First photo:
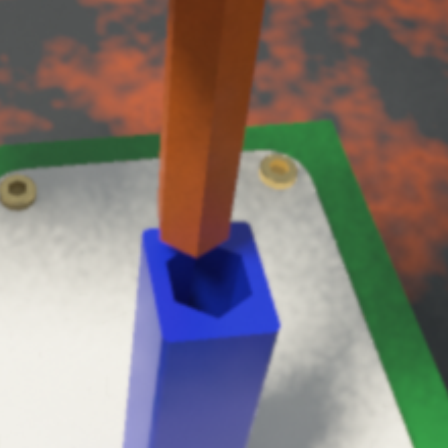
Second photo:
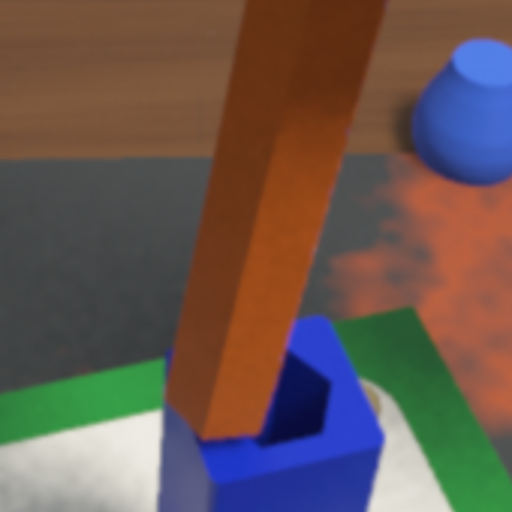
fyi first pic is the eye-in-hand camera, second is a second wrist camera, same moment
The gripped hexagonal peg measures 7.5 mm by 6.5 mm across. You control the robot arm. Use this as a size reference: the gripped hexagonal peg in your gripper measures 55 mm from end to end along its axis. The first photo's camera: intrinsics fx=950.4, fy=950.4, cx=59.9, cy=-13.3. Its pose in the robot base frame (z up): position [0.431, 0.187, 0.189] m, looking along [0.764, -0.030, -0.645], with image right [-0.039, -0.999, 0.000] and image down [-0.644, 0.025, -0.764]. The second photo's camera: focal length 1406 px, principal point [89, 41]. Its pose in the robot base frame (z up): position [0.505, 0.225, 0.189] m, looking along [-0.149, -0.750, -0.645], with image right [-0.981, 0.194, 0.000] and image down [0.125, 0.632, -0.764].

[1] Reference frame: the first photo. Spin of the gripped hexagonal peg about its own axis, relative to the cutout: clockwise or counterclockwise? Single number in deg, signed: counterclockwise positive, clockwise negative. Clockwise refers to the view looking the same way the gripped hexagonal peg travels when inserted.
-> -6
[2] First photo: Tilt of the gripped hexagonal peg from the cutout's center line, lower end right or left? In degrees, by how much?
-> Right, 1 deg
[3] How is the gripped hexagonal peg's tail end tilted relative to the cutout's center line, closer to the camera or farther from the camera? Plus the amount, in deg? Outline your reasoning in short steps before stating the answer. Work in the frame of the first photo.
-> Lower end at [192, 222]
20 mm back along its center line: [205, 92]
If it were straight, that would be at [213, 78]
The difference has a component of 14.6 px closer to the camera
At about 8.55 px/mm, that's 14.6 / 8.55 = 1.7 mm
Its tail end leans asin(1.7 / 20) = 5° that way, so its lower end points farther from the camera
Answer: Closer, 5 deg
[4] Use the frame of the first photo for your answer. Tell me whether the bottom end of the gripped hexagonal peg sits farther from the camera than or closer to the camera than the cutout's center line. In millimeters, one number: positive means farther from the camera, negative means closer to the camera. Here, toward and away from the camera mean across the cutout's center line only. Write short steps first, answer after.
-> The first photo: lower end at [192, 222], cutout at [208, 277]
The second photo: lower end at [219, 393], cutout at [272, 395]
Let g be the gap along the axis, d the offset away from the first photo's camera, and s the offset to the right in the first photo
s ≈ -2.4 mm
In the first photo it looks 4.7 mm out along the axis: 0.56 g + 0.83 d + 0.02 s = 4.7
In the second photo it looks -3.4 mm across the axis (right is positive): -0.99 d - 0.12 s = -3.4
Solving: g = 3.0 mm, d = 3.7 mm
Answer: +3.7
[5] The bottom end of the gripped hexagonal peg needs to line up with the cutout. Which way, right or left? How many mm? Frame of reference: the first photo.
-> Right, 2.4 mm
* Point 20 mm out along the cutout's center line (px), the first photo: [232, 140]
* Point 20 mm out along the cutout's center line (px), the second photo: [300, 191]
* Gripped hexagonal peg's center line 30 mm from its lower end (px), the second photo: [303, 59]
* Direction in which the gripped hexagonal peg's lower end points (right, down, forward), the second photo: [-0.08, 0.74, 0.66]
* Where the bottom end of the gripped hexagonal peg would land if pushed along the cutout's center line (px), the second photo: [216, 420]
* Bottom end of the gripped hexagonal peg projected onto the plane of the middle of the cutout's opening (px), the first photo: [189, 240]
